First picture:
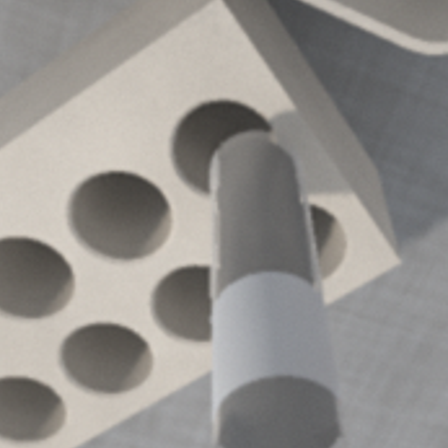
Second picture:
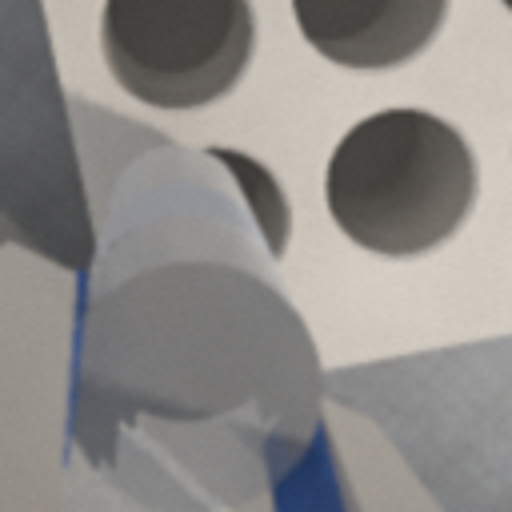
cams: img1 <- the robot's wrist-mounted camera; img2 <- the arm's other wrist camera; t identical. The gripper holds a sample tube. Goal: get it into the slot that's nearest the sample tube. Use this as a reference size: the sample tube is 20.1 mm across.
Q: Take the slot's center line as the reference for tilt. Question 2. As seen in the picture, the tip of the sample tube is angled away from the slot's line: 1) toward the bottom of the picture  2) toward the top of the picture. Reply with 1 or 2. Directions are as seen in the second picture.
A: 1
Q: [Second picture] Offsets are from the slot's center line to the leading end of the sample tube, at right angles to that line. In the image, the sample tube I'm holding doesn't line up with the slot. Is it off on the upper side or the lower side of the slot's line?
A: upper
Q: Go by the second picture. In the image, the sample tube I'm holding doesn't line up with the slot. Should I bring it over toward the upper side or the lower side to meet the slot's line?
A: lower
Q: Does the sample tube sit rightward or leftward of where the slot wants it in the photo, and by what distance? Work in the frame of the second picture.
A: Leftward, 5.9 mm
